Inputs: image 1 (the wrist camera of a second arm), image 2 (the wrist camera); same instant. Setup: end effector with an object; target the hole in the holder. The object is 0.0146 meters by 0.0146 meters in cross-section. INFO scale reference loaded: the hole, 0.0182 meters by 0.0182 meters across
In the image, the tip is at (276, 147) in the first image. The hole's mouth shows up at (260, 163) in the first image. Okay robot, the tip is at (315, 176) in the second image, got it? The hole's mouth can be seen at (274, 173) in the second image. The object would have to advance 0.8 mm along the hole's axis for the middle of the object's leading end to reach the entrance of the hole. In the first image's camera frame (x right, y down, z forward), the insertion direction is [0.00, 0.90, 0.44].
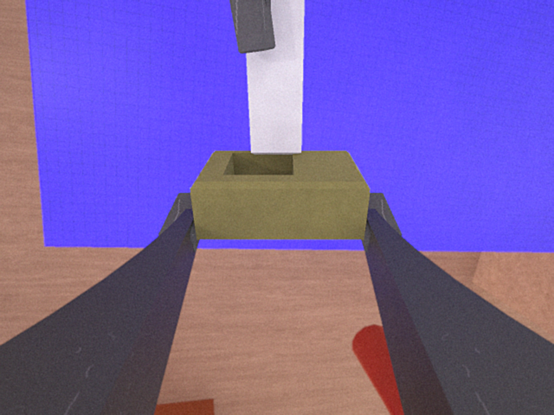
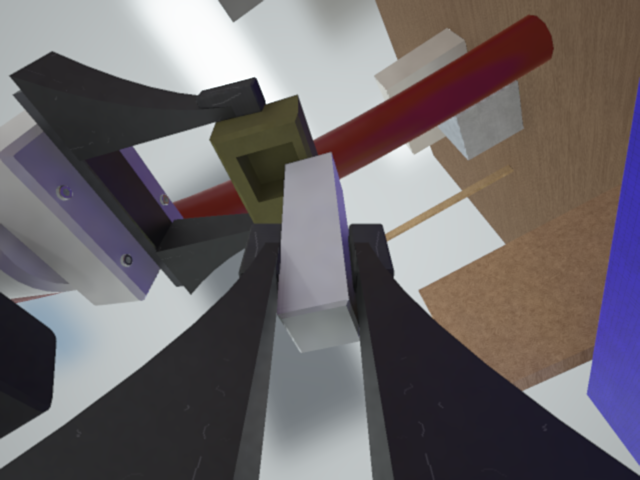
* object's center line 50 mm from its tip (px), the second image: (321, 300)
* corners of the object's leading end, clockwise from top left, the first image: (257, 141), (296, 141), (298, 154), (254, 154)
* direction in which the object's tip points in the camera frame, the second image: [-0.05, -0.66, 0.75]
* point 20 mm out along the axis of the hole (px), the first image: (258, 88)
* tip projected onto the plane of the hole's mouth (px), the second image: (314, 175)
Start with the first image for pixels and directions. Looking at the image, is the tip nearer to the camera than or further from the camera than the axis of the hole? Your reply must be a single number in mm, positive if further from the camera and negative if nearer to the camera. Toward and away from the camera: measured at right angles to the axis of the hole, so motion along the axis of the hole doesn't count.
12.0
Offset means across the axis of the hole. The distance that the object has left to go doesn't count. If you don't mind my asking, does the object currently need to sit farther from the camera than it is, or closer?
closer
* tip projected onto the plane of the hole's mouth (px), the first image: (276, 150)
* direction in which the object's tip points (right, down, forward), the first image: [0.00, 0.90, 0.44]
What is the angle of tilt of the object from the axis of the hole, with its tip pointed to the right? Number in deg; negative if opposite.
0
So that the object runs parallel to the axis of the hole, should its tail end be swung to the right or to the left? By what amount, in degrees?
0°
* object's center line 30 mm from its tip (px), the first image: (275, 41)
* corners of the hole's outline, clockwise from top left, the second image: (235, 157), (292, 141), (310, 189), (258, 202)
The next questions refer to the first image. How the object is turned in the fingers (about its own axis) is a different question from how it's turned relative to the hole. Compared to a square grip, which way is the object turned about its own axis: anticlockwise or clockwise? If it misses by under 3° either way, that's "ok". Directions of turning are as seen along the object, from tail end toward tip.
anticlockwise
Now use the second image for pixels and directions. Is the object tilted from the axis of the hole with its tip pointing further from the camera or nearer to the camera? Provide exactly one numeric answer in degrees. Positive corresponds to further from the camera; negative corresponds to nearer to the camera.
0
